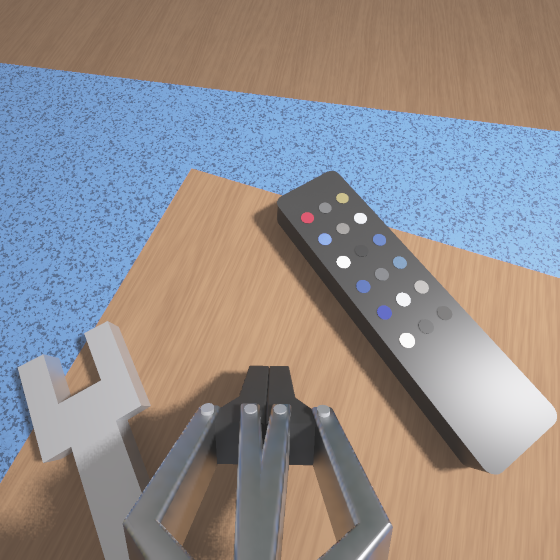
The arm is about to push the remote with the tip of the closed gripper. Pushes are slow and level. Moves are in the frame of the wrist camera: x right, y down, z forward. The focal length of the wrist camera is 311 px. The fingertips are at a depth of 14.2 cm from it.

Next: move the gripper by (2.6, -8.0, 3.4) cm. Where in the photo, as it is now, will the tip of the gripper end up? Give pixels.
(316, 221)

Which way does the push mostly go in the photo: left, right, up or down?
up

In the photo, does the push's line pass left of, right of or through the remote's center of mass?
Left of it

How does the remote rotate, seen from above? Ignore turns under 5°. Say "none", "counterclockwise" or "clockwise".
clockwise

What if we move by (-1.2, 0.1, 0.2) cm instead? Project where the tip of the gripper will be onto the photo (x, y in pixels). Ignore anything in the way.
(242, 385)
